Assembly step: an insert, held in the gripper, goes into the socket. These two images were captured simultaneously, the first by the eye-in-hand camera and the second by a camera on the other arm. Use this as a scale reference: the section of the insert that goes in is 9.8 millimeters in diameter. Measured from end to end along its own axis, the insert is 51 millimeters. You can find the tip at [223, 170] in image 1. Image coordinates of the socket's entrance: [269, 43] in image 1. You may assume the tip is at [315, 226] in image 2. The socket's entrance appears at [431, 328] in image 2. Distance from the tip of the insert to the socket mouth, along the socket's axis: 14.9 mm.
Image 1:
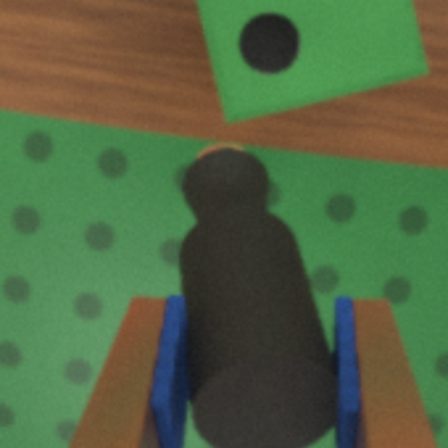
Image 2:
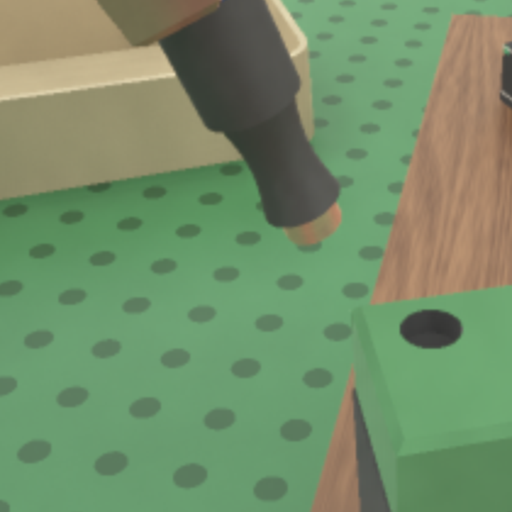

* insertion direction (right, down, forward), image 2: [0.00, 0.71, 0.70]
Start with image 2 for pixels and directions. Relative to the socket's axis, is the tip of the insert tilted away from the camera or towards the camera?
away
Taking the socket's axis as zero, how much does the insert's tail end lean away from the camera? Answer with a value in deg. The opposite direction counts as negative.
-4
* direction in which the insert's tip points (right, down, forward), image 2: [0.31, 0.61, 0.73]
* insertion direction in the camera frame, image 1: [-0.08, -0.01, 1.00]
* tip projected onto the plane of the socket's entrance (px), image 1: [223, 154]
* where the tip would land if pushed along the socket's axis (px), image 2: [321, 299]
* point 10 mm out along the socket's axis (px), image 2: [432, 279]
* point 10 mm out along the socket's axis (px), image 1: [273, 45]
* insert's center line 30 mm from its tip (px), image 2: [231, 59]
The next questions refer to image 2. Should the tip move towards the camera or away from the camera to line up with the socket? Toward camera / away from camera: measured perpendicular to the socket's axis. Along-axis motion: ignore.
towards
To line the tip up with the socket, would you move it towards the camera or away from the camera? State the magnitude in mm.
towards, 9.1 mm
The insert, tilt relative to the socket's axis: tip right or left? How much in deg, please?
right, 19°
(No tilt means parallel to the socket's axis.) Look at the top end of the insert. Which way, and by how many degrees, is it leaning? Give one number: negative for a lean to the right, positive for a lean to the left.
+19°
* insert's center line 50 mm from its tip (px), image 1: [266, 401]
